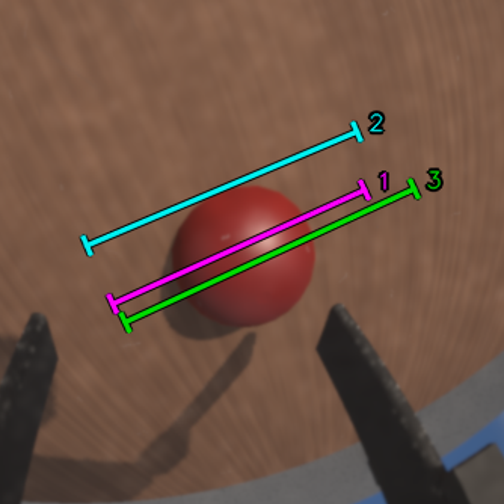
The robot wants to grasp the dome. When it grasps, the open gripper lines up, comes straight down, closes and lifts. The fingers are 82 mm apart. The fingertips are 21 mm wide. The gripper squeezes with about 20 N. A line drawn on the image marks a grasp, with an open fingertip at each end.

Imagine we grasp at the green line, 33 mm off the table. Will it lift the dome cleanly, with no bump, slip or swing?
No
